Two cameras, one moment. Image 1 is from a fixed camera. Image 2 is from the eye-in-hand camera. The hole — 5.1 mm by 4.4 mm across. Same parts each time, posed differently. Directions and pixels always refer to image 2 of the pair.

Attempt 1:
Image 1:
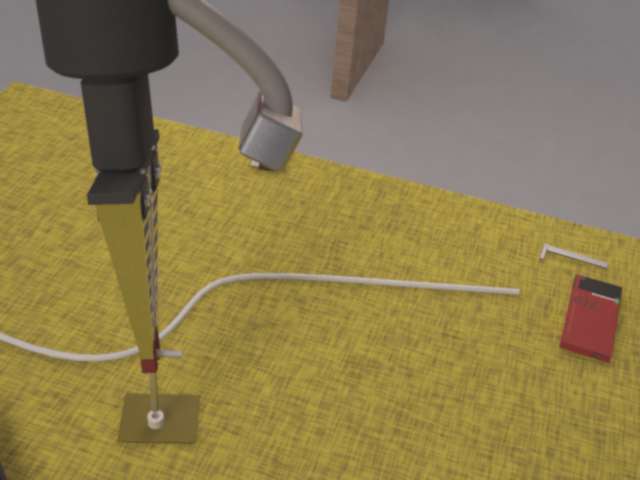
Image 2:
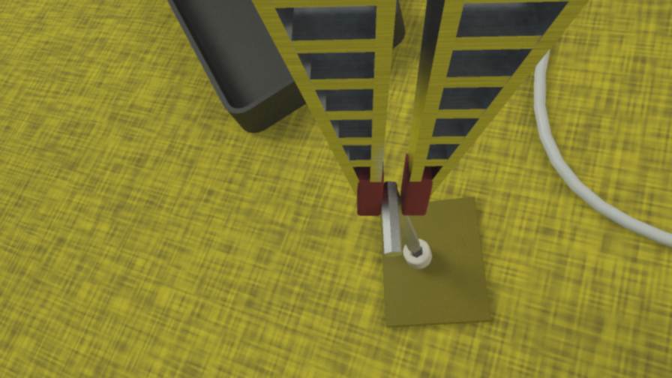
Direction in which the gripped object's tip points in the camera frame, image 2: [0.27, 0.40, 0.88]

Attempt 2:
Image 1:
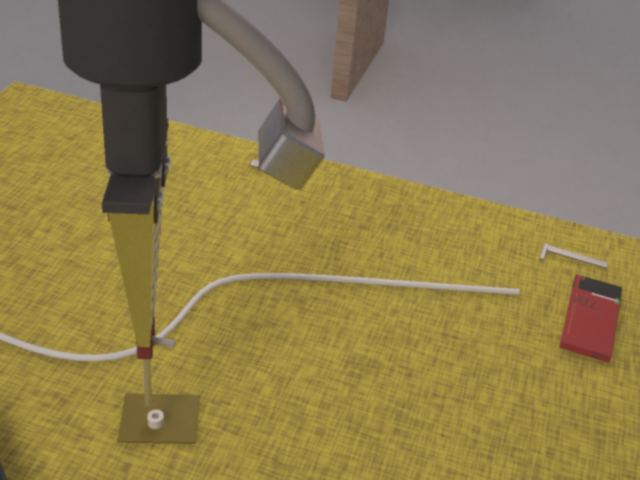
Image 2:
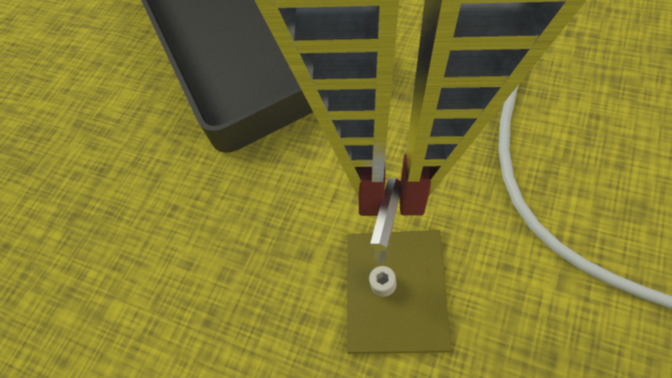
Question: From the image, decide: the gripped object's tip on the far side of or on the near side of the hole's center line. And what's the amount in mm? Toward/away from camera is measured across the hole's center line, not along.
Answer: 3.8 mm to the far side
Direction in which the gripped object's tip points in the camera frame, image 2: [0.00, 0.49, 0.87]

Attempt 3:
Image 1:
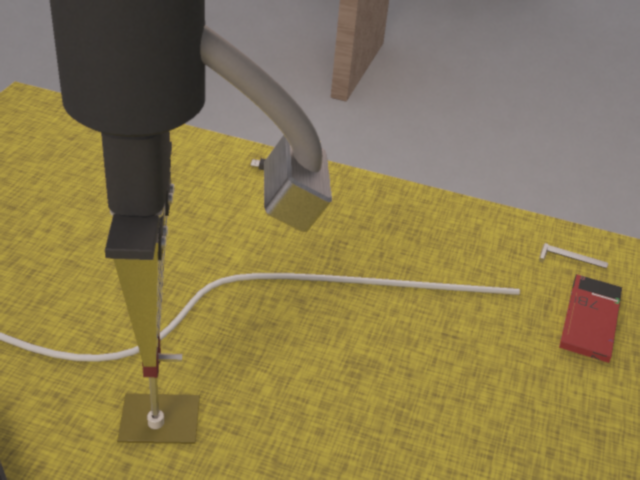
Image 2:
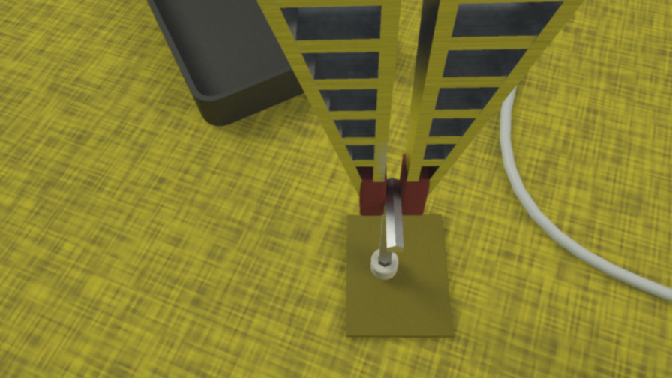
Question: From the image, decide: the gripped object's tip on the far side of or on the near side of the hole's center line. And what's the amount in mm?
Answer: 0.0 mm
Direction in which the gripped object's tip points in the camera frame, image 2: [0.04, 0.49, 0.87]

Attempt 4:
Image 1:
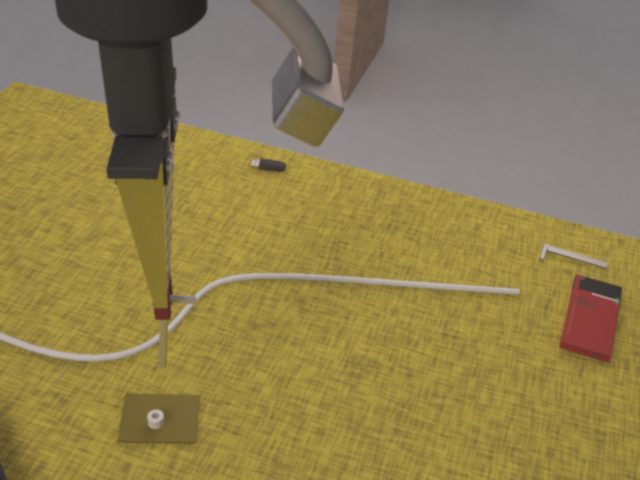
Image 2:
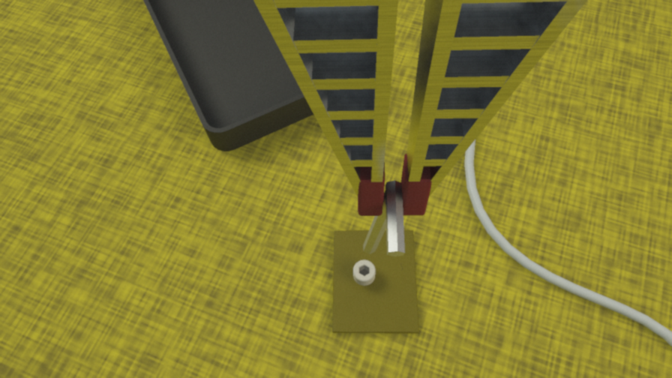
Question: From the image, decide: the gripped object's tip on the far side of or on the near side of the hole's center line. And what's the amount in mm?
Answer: 5.6 mm to the near side
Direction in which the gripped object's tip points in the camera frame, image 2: [-0.08, 0.41, 0.91]
